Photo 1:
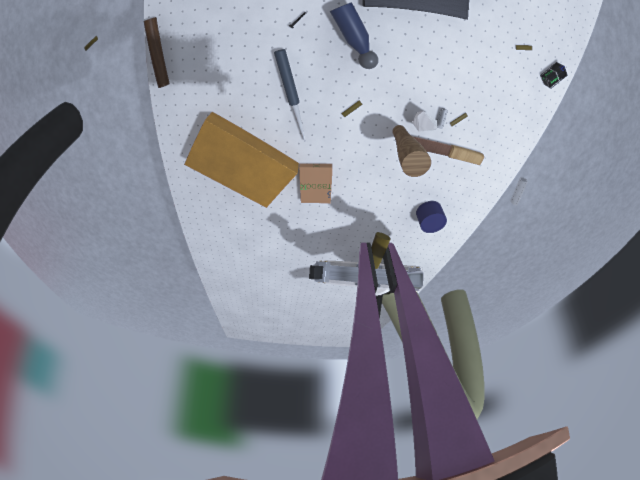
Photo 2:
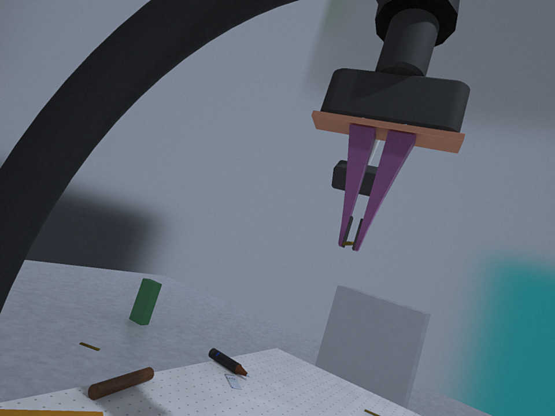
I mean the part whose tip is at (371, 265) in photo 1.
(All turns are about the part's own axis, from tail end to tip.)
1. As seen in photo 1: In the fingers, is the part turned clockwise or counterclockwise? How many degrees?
clockwise, 27 degrees

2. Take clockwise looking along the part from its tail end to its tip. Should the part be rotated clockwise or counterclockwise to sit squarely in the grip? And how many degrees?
counterclockwise, 27 degrees

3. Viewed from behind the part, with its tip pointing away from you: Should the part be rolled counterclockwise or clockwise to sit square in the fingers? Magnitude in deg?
counterclockwise, 27 degrees

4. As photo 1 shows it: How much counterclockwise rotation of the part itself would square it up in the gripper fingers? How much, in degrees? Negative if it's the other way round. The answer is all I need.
27
